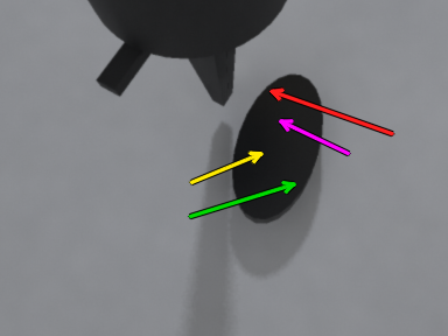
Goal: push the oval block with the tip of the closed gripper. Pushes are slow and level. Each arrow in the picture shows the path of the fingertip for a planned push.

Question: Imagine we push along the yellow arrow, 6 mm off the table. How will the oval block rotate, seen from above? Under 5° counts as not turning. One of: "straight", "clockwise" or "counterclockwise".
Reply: straight
